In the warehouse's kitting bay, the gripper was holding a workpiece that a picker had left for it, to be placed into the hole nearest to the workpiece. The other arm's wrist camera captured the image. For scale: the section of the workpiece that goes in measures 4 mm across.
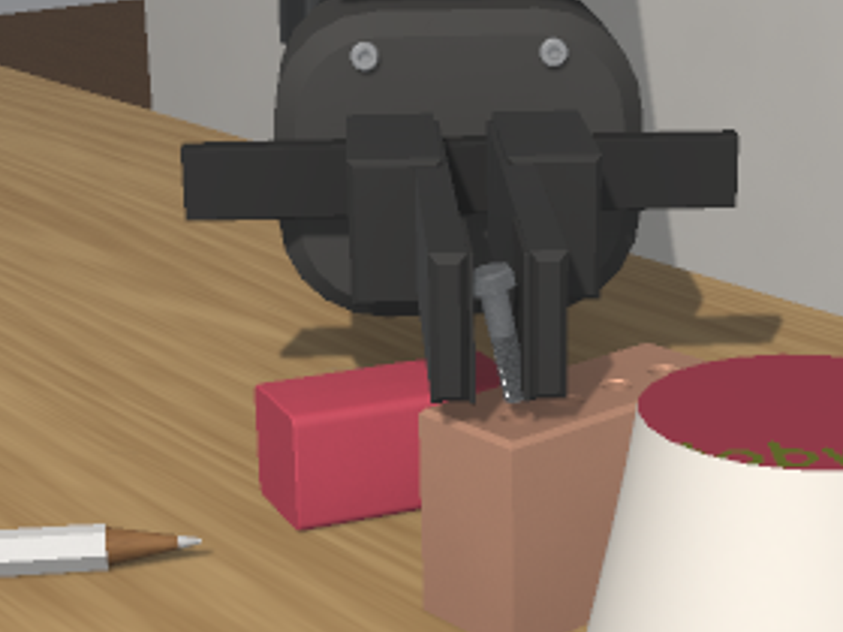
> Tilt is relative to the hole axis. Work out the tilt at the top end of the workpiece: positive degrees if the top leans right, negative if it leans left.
-12°

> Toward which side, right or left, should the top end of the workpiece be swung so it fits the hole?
right
